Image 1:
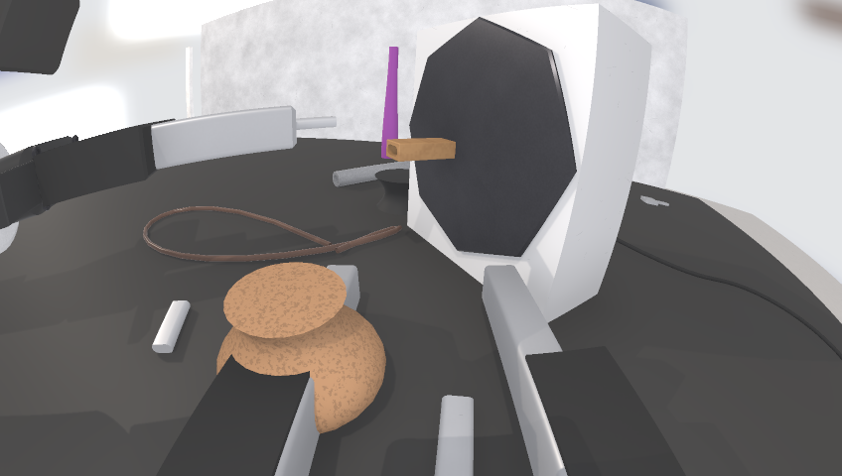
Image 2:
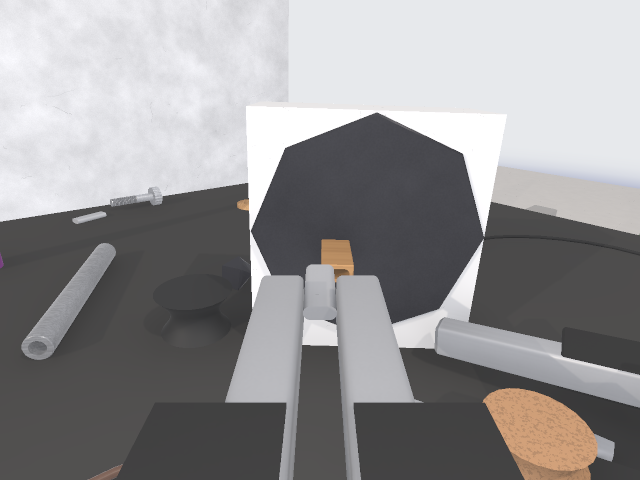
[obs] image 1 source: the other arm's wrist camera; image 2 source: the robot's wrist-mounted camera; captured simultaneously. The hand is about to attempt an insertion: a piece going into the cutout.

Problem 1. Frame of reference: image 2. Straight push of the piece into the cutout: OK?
No. Shift the piece 6 mm right and 13 mm away from the camera. Then slide it straight in.
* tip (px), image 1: [333, 121]
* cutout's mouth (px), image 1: [392, 150]
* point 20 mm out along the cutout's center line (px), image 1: [347, 153]
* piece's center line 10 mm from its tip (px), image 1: [309, 123]
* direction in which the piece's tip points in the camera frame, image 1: [0.86, -0.17, 0.48]
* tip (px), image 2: [319, 270]
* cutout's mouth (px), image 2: [337, 274]
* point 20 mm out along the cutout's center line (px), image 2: [339, 298]
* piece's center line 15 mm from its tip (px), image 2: [319, 291]
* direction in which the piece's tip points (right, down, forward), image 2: [0.00, -0.36, 0.93]
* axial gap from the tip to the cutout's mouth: 24 mm
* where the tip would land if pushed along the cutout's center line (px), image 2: [319, 244]
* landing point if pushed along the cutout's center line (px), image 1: [386, 119]
